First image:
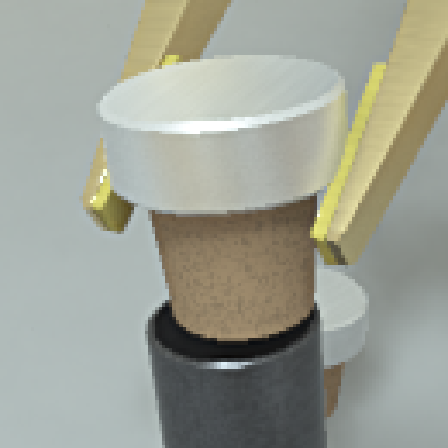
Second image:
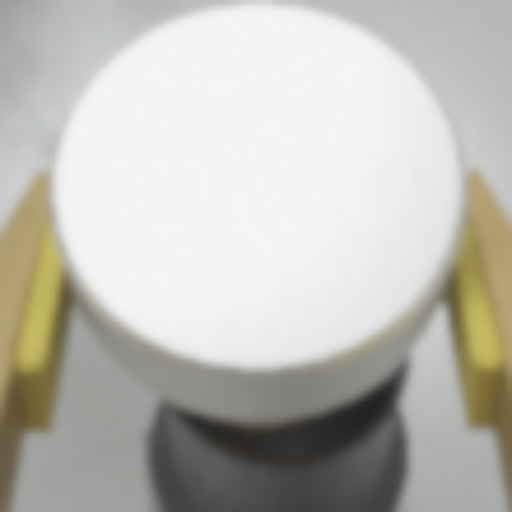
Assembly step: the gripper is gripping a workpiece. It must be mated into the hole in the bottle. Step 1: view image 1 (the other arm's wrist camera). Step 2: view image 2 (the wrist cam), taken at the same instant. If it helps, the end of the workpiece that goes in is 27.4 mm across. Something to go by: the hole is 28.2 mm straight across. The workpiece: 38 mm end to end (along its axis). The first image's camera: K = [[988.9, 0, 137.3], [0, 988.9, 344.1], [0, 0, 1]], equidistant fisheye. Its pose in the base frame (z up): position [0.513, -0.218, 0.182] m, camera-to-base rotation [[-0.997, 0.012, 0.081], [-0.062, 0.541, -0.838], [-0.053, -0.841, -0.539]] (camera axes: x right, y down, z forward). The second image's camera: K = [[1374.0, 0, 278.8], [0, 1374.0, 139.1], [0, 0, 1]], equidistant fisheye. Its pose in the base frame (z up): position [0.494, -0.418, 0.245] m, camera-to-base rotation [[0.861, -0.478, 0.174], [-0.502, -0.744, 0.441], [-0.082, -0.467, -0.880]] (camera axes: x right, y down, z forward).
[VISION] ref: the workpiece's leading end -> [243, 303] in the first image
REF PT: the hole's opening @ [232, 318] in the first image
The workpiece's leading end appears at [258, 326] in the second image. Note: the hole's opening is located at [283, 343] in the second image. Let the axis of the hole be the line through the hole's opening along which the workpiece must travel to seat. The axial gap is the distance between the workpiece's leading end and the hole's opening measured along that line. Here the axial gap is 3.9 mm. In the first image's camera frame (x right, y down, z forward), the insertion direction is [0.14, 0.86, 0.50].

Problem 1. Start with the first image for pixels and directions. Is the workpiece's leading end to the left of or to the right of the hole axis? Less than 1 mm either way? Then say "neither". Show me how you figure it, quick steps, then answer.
Leading end at [243, 303], hole at [232, 318]
Gap along the axis ≈ 3.9 mm
Pushed straight in, it lands at [245, 322]
Its miss has a component of 12.3 px to the right
Scale that way ≈ 5.78 px/mm
Offset = 12.3 / 5.78 = 2.1 mm
Answer: right
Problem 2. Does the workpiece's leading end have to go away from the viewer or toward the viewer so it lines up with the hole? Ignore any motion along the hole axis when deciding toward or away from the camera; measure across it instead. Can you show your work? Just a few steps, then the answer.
The first image: leading end at [243, 303], hole at [232, 318]
The second image: leading end at [258, 326], hole at [283, 343]
Let g be the gap along the axis, d the offset away from the first image's camera, and s the offset to the right in the first image
s ≈ 2.1 mm
In the first image it looks 2.4 mm out along the axis: 0.87 g + 0.49 d = 2.4
In the second image it looks 1.8 mm out along the axis: 0.35 g - 0.78 d - 0.53 s = 1.8
Solving: g = 3.9 mm, d = -2.0 mm
Answer: away
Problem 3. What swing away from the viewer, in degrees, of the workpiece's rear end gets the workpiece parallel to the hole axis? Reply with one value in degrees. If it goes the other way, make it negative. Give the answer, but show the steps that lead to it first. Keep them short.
If it were straight, the workpiece would be seen about 62° from end-on
It's seen about 62° from end-on
Its rear end leans 62 - 62 = 0°
Answer: 0
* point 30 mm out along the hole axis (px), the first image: [214, 155]
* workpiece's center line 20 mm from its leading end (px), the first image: [232, 194]
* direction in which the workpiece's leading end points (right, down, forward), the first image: [0.14, 0.86, 0.50]
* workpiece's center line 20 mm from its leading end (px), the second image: [258, 256]
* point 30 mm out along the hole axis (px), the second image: [288, 237]
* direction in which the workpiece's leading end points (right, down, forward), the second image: [-0.01, 0.48, 0.88]
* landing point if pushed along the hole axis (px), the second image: [258, 337]
